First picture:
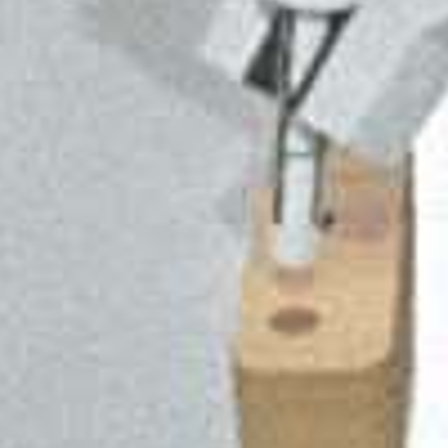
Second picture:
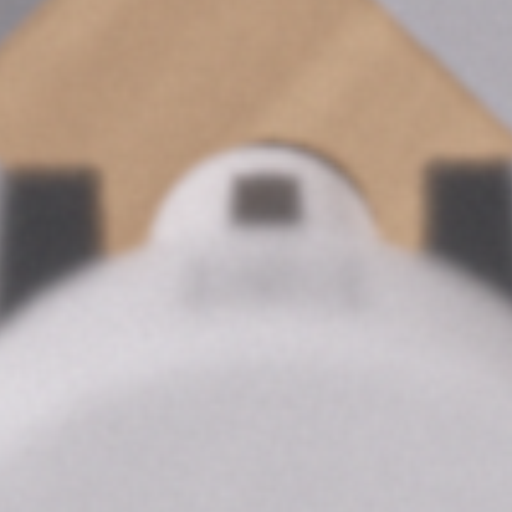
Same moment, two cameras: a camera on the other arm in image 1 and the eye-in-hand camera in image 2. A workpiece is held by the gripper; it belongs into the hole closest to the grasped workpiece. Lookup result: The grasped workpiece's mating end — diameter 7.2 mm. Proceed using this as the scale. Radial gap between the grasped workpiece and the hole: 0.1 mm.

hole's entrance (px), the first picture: (295, 320)
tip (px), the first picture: (293, 252)
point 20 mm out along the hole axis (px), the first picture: (284, 203)
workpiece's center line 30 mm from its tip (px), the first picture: (307, 61)
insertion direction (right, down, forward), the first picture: [0.02, 0.82, 0.57]
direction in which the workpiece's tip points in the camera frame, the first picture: [-0.11, 0.83, 0.55]
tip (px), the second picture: (264, 260)
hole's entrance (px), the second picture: (274, 246)
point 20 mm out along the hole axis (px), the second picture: (326, 275)
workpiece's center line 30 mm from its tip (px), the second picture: (267, 481)
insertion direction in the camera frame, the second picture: [-0.10, 0.04, 0.99]
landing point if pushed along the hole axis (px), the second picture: (238, 243)
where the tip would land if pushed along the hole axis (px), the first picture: (300, 324)
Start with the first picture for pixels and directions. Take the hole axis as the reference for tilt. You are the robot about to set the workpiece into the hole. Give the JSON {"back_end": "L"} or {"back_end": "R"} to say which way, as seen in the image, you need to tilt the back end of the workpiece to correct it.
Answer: {"back_end": "L"}
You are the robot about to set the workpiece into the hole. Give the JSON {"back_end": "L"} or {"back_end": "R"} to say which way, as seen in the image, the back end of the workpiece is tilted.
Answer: {"back_end": "R"}
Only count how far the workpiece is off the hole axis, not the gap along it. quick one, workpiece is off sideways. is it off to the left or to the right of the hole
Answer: to the right
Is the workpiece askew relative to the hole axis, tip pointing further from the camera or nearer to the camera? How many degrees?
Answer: nearer, 0.6°
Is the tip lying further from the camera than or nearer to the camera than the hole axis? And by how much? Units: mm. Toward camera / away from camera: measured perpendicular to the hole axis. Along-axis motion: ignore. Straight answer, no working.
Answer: nearer, 1.1 mm
